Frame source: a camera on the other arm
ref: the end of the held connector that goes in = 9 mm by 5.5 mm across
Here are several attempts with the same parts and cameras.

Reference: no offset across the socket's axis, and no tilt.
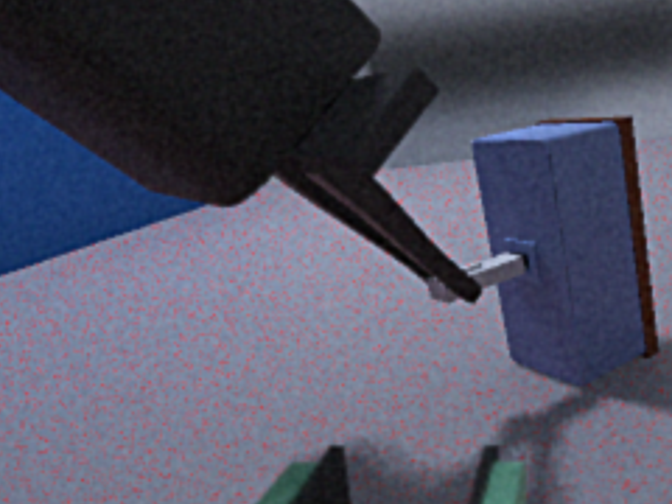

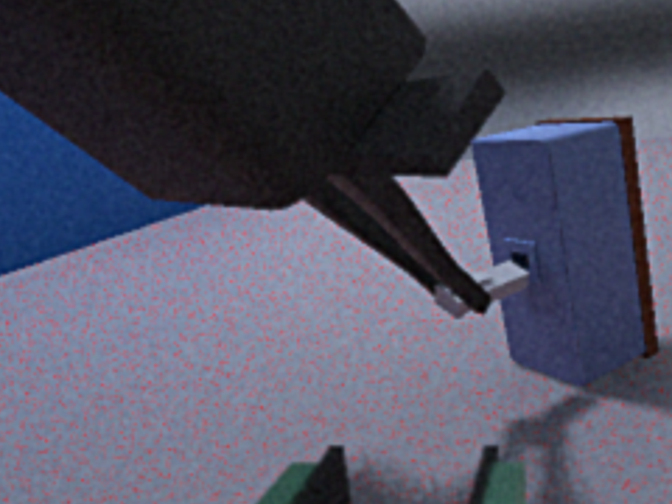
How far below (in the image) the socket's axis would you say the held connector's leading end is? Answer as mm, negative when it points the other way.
3.7
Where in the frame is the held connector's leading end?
(518, 274)
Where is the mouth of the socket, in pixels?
(520, 261)

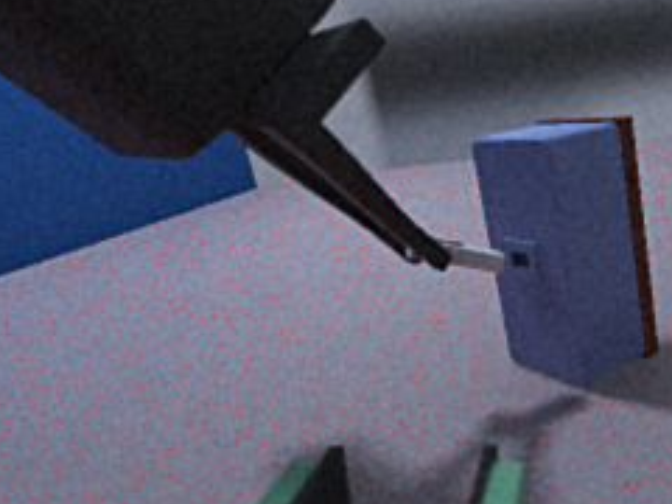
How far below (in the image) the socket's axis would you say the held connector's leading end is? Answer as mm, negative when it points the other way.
-1.8
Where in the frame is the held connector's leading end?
(500, 262)
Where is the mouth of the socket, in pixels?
(520, 261)

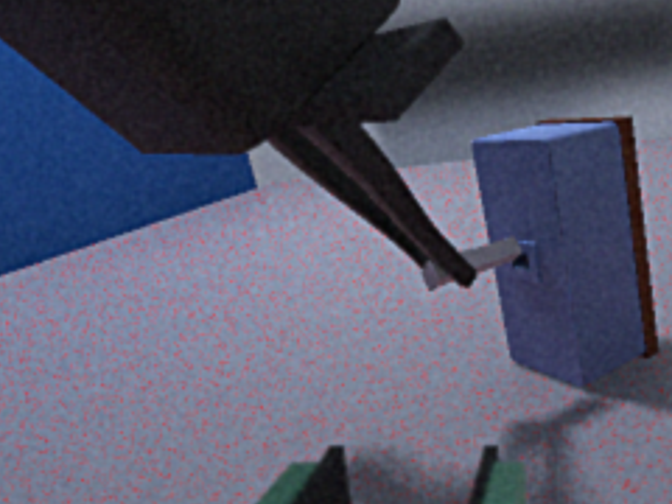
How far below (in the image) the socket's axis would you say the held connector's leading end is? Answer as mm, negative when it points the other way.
-4.4
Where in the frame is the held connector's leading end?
(513, 248)
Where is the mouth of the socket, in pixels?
(520, 261)

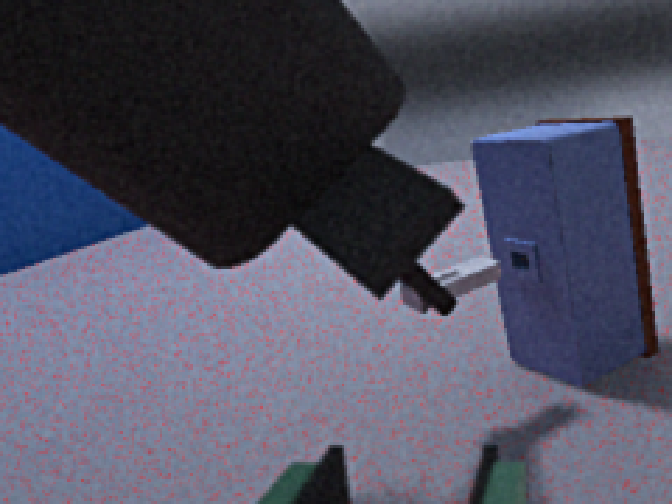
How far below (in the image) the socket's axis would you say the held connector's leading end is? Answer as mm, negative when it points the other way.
-1.4
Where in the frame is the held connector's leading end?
(492, 266)
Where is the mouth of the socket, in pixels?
(520, 261)

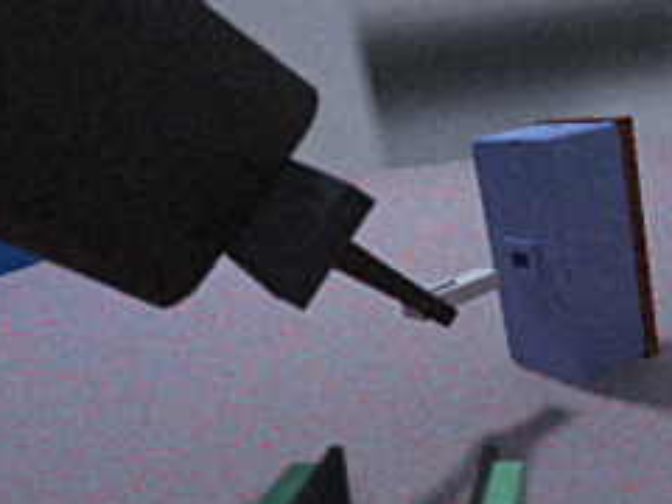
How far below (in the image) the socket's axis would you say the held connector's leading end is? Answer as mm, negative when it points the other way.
1.5
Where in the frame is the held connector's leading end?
(490, 277)
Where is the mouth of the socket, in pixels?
(520, 261)

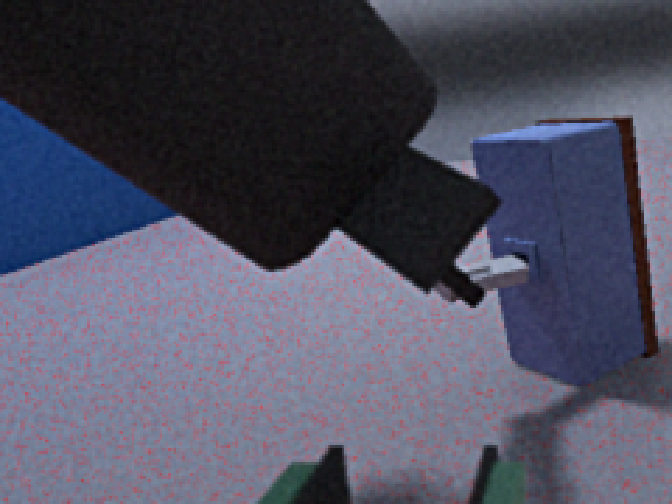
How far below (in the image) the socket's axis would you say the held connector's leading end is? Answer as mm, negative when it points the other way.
2.1
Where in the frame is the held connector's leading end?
(520, 268)
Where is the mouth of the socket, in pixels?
(520, 261)

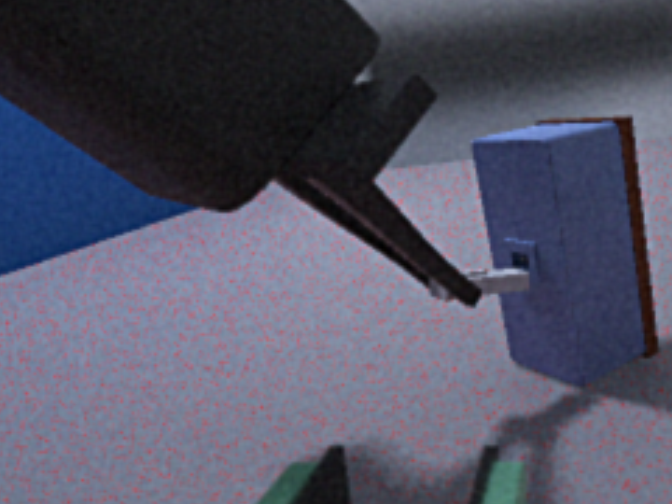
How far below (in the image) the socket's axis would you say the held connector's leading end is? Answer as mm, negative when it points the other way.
5.5
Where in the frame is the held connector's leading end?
(521, 278)
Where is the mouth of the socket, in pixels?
(520, 261)
